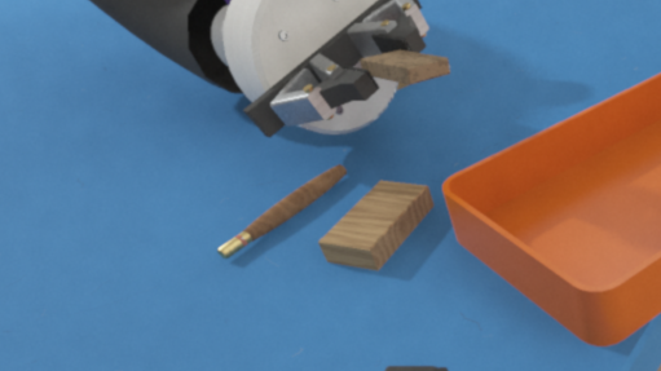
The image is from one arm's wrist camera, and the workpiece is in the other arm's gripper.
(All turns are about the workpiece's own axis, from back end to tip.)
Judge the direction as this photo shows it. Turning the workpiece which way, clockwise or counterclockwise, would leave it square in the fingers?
counterclockwise
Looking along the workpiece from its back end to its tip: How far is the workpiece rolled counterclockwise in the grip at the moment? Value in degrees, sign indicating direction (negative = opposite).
24
